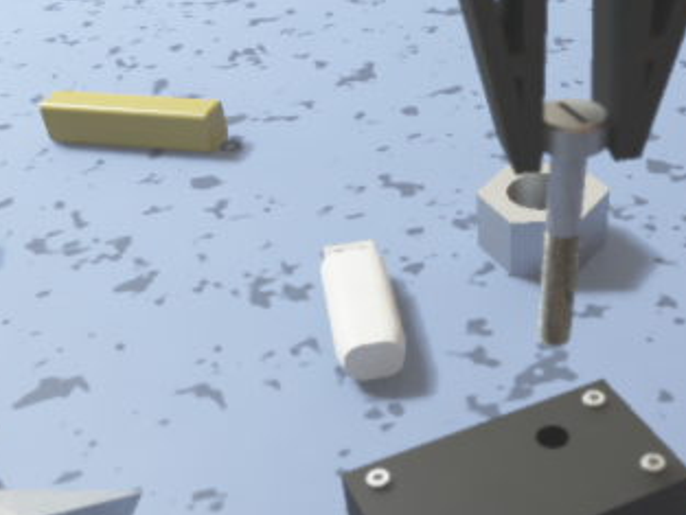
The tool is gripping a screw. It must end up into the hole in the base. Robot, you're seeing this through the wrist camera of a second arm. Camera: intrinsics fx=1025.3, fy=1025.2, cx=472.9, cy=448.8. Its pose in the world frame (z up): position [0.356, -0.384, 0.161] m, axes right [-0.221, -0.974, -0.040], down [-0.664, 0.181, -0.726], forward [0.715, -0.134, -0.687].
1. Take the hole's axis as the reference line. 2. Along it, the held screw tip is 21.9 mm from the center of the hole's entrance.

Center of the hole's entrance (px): (552, 436)
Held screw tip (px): (554, 337)
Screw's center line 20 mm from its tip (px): (562, 239)
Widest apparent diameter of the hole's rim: 35 px
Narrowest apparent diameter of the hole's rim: 23 px
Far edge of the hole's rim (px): (552, 425)
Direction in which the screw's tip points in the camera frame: [-0.01, 0.73, 0.68]
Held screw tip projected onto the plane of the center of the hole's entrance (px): (552, 427)
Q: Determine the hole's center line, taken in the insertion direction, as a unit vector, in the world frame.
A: [0.00, 0.00, -1.00]
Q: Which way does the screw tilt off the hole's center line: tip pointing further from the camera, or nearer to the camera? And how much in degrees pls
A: 1° nearer
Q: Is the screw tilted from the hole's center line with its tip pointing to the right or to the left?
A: Left
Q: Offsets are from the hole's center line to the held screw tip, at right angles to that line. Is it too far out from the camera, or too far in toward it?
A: Too far out from the camera, 3 mm.
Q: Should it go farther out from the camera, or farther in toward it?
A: Farther in toward the camera, 3 mm.
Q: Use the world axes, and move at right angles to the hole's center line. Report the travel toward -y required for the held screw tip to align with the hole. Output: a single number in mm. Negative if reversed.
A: -1
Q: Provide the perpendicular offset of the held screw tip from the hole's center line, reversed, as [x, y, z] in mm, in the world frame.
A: [-2.4, 0.7, 0.0]
